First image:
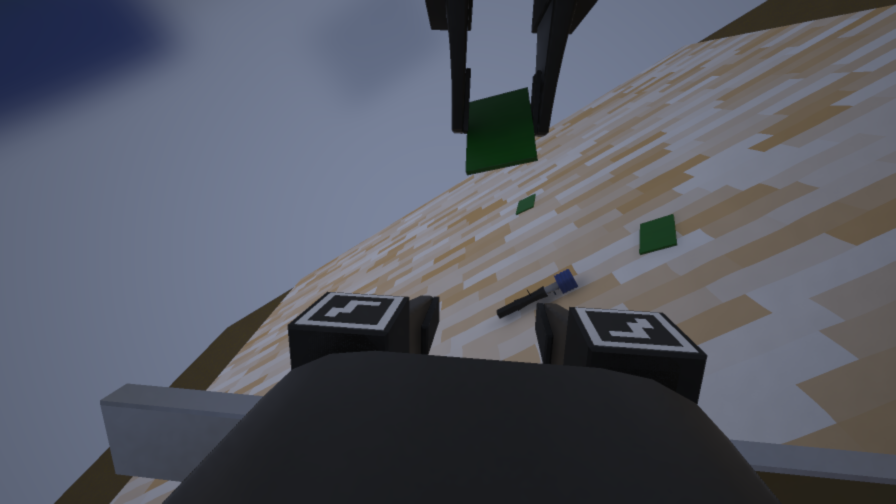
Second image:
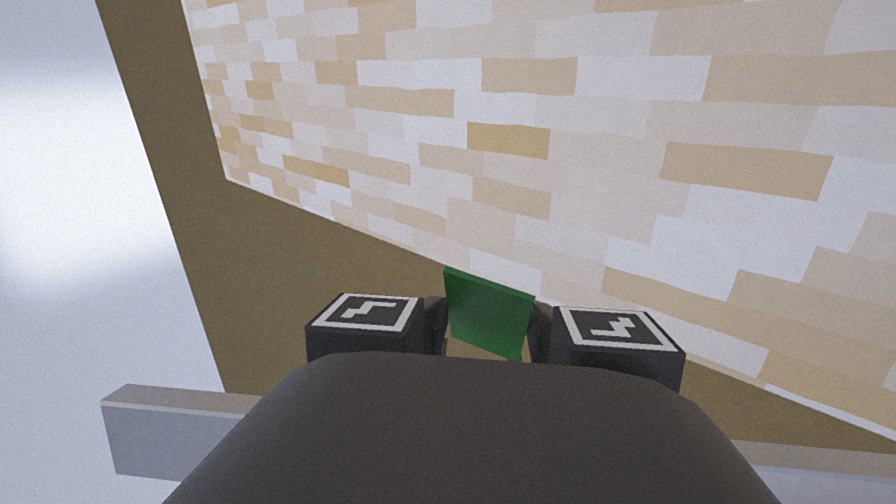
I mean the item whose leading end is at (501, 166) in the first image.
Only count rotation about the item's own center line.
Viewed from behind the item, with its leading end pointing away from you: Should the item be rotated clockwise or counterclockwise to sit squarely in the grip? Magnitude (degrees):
Counterclockwise, 18.2 degrees
